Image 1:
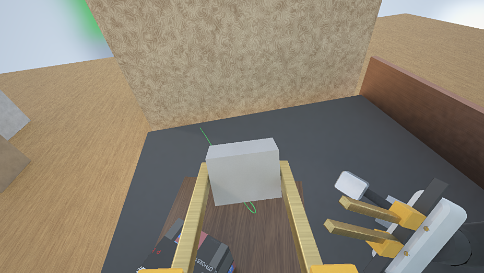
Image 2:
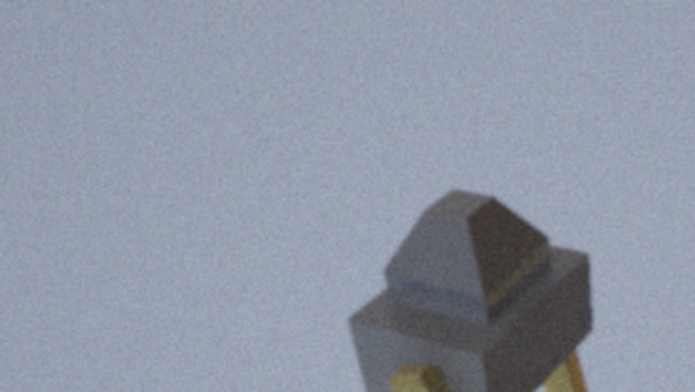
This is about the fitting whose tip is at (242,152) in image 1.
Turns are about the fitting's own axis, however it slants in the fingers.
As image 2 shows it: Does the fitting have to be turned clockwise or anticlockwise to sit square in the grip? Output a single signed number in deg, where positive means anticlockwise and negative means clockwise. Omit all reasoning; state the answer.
6
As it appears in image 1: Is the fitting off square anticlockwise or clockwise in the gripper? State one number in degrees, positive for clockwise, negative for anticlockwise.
-6
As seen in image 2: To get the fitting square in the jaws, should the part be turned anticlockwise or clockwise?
Anticlockwise
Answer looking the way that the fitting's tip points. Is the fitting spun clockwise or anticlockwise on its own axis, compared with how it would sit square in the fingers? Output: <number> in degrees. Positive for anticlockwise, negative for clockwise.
6
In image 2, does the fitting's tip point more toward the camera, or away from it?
Toward
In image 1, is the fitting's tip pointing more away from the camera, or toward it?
Away
